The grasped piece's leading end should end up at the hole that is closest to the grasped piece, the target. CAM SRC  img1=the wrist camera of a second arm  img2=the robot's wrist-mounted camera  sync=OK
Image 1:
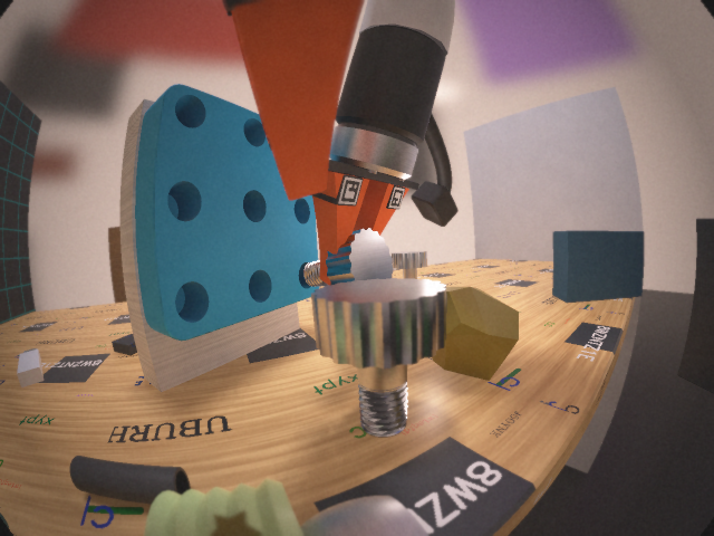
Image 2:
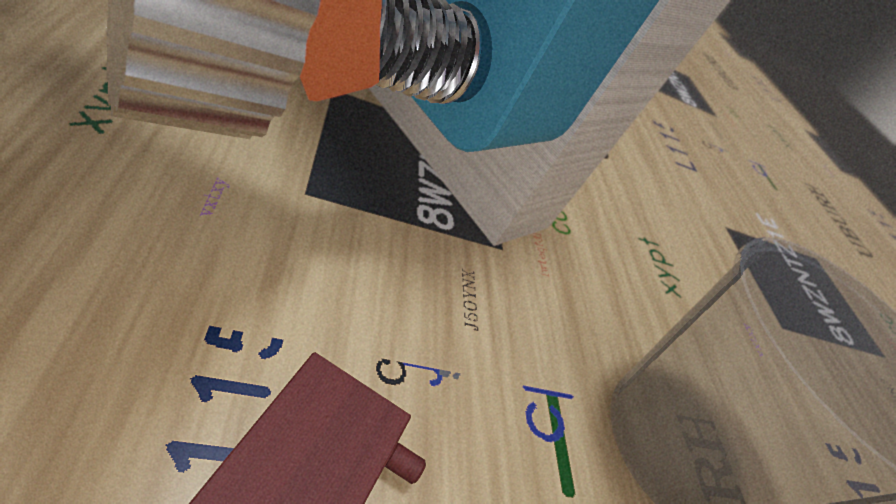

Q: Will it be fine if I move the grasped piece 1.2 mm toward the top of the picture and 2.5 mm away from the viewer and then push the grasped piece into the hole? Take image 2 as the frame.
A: Not yet. Swing the grasped piece's rear end 13.7 degrees toward the bottom of the picture and 6.5 degrees toward the viewer, pivoting on its tip. Then make that move, and slide it straight in.
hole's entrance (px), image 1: (306, 275)
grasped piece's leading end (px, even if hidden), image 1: (312, 274)
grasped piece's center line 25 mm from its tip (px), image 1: (335, 270)
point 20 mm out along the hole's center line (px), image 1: (328, 275)
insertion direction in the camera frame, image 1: [-0.90, 0.02, 0.43]
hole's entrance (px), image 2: (457, 53)
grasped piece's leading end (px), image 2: (453, 59)
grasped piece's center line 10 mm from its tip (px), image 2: (415, 45)
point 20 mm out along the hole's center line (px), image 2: (384, 50)
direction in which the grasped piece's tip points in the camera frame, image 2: [0.78, 0.03, 0.63]
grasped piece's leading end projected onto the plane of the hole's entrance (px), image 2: (465, 59)
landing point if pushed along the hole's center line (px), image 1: (308, 274)
